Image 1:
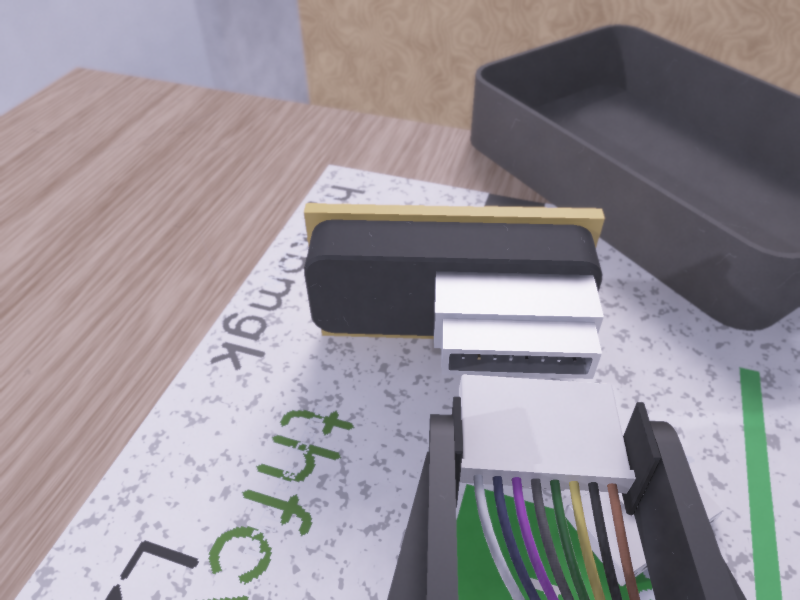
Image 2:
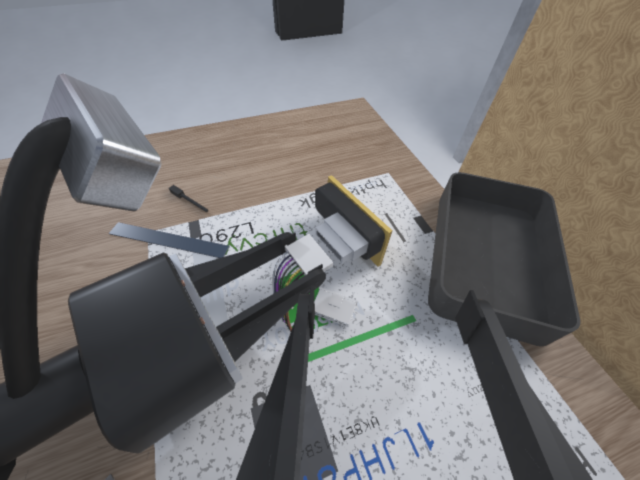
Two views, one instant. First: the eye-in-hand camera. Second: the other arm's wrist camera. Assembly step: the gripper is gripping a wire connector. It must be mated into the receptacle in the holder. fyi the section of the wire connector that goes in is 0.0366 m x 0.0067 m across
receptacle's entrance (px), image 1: (519, 364)
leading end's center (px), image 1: (534, 386)
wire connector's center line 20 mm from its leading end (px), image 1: (542, 460)
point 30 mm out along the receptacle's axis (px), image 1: (530, 466)
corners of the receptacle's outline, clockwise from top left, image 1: (449, 353), (593, 357), (587, 374), (448, 370)
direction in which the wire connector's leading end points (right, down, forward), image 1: [0.05, -0.74, 0.67]
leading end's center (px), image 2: (320, 249)
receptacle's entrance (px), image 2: (328, 245)
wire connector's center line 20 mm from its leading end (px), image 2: (301, 261)
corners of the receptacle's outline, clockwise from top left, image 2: (316, 229), (341, 256), (340, 261), (316, 234)
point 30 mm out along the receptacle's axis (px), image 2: (300, 261)
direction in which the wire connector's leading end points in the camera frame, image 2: [0.81, -0.48, 0.33]
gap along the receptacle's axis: 10.4 mm
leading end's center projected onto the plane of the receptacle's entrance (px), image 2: (330, 244)
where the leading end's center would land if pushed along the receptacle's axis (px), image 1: (530, 353)

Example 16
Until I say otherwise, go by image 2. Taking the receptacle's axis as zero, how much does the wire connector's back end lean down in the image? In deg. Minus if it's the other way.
+1

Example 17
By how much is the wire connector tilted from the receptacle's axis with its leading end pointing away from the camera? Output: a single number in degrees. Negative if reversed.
-3

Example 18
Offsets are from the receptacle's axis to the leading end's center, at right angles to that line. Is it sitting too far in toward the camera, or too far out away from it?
Too far in toward the camera

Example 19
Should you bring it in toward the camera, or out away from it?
Out away from it

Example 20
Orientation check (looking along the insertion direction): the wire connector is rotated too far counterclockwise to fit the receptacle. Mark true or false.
False

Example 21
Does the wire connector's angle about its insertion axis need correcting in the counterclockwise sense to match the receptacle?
Yes.

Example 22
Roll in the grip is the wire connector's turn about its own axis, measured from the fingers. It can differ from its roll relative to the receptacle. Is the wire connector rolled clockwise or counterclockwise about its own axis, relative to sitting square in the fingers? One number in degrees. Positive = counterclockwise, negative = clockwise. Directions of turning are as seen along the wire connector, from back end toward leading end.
-3

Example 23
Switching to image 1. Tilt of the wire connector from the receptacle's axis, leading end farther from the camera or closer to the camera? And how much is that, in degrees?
closer, 3°
